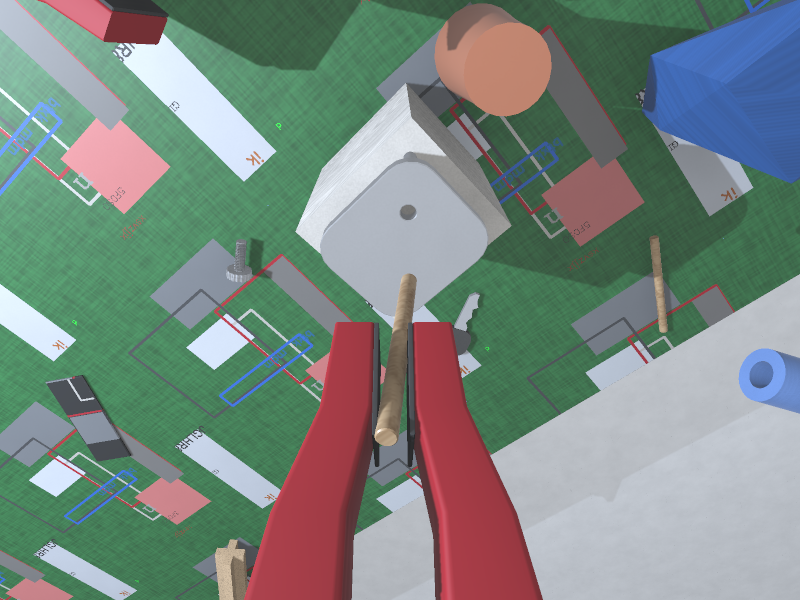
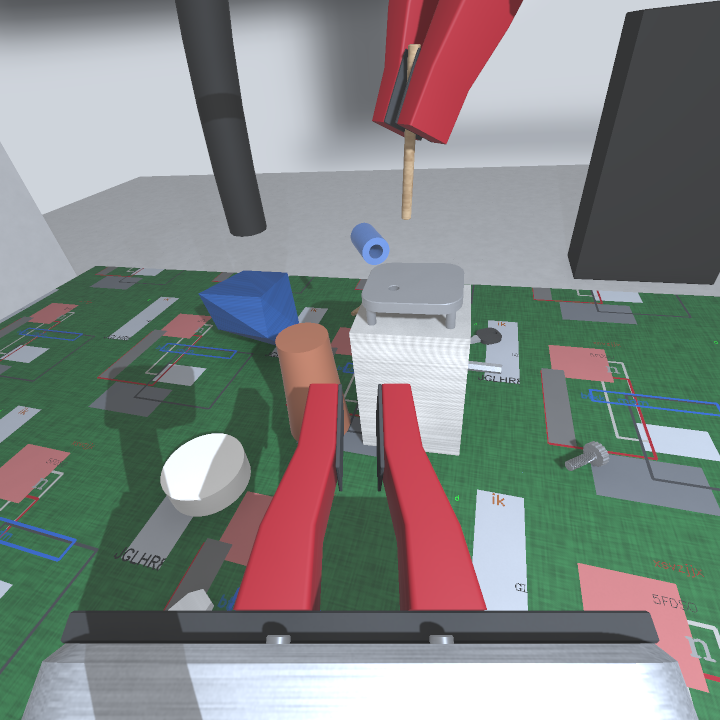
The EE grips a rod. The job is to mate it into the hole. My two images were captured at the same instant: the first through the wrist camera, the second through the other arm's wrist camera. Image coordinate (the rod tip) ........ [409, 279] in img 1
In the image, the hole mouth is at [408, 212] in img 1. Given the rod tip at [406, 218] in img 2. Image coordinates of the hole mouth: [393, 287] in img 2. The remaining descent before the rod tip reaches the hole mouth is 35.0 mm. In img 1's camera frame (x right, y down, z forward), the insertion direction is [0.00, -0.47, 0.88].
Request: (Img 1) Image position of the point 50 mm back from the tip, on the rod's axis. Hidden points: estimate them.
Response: [394, 384]

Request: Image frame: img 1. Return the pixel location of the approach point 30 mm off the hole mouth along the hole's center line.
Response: [410, 247]

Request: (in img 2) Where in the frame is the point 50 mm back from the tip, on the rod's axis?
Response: [412, 96]

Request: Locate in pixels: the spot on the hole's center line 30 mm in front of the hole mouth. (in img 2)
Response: [391, 232]

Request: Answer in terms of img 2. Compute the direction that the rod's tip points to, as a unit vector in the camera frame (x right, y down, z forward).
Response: [0.03, 0.74, 0.67]

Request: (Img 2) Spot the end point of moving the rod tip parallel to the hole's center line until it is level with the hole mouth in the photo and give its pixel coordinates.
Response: [407, 283]

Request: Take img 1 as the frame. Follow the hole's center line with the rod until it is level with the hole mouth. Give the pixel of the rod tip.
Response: [406, 235]

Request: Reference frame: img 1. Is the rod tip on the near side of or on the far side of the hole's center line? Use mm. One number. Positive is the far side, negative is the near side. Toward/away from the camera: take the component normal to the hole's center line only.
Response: 9

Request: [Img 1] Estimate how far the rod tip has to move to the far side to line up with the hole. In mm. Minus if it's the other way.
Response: -9

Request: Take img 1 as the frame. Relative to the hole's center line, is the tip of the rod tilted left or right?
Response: right

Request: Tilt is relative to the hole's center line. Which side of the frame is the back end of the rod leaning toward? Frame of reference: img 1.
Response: Left

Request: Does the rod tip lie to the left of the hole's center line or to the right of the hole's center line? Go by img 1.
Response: left

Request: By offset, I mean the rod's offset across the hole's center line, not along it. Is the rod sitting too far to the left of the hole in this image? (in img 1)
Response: Yes

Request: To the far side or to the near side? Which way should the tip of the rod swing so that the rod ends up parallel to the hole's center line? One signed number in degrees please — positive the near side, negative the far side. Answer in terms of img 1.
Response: -0.2
